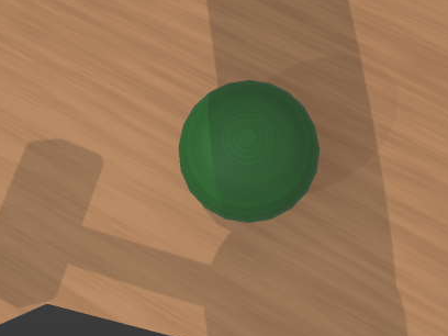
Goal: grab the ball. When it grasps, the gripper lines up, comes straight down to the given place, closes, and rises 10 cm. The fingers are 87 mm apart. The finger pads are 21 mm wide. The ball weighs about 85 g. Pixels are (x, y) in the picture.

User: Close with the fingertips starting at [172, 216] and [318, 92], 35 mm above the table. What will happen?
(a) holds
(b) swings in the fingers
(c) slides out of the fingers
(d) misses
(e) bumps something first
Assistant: a
